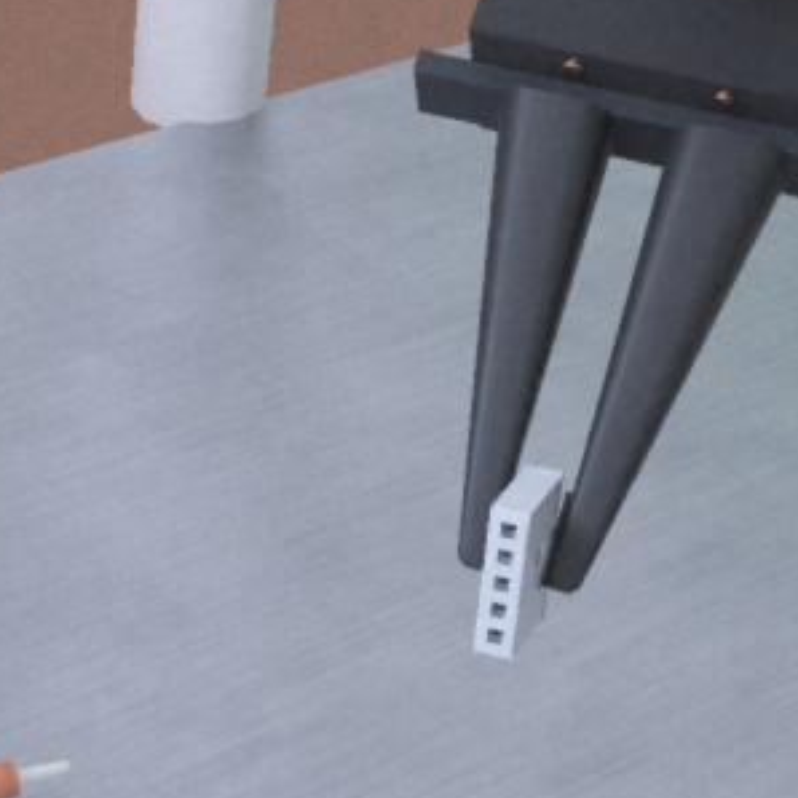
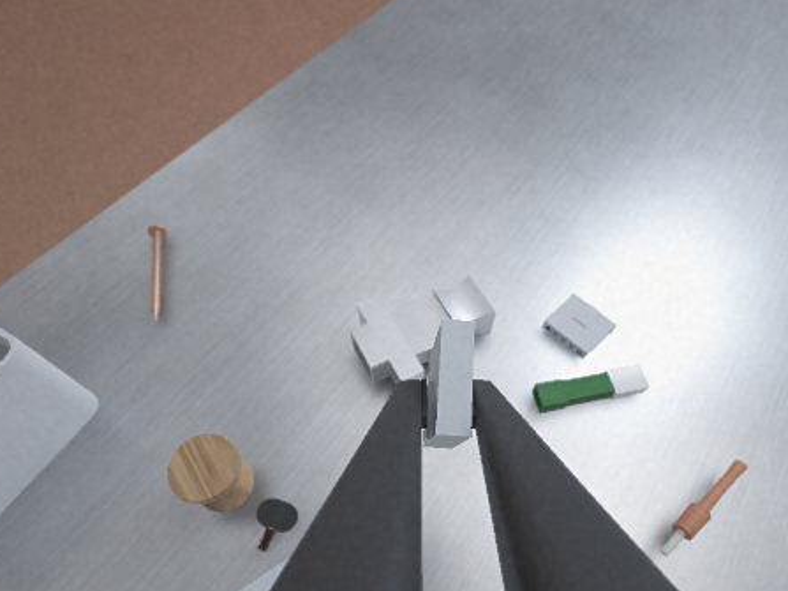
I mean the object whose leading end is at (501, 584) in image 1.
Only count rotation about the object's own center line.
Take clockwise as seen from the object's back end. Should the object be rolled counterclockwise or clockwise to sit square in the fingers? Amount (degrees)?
Counterclockwise, 4°

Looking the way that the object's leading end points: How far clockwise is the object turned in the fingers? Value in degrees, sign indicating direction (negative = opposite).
4

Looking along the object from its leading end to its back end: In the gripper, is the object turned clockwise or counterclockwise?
Counterclockwise
